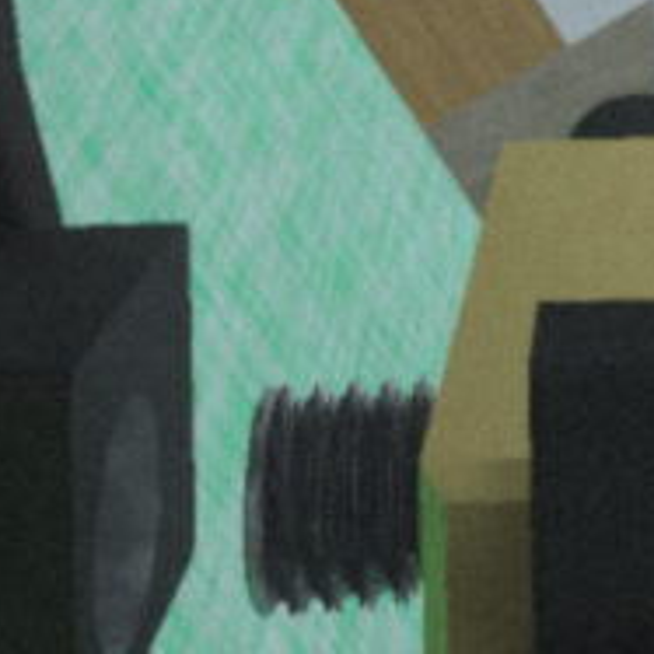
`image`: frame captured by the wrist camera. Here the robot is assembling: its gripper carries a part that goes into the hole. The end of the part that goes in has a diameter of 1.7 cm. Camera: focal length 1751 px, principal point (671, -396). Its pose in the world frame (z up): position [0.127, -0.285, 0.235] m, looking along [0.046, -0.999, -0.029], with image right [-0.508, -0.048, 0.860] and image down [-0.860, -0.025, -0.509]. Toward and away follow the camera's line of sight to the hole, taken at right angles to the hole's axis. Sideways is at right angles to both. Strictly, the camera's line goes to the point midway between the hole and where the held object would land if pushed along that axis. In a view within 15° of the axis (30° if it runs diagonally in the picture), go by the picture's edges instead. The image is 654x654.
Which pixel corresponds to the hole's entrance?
(128, 523)

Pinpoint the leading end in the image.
(260, 499)

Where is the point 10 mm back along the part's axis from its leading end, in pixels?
(388, 490)

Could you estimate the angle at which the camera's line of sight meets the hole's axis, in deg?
75°

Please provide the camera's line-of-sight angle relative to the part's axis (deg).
81°

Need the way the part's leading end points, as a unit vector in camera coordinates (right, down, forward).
[-1.00, 0.04, -0.06]

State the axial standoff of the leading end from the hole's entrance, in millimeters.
8.9 mm

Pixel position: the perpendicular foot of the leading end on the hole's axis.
(247, 518)

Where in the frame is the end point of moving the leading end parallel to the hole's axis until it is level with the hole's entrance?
(147, 503)

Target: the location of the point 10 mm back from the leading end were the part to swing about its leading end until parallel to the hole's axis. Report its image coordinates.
(388, 494)

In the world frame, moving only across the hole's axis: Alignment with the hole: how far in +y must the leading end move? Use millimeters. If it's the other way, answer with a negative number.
5.0

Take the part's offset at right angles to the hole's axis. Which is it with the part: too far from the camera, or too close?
Too far from the camera, 4.9 mm.

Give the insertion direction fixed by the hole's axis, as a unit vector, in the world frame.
[0.49, 0.07, -0.87]

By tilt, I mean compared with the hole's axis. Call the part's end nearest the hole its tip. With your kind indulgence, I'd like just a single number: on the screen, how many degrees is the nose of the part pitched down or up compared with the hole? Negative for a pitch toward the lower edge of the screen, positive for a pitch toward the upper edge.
-2°

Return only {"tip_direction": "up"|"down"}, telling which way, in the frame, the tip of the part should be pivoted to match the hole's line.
{"tip_direction": "up"}

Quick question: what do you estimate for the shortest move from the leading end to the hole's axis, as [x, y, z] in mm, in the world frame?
[0.6, 5.0, 0.8]

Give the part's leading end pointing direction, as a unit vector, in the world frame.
[0.47, 0.11, -0.88]
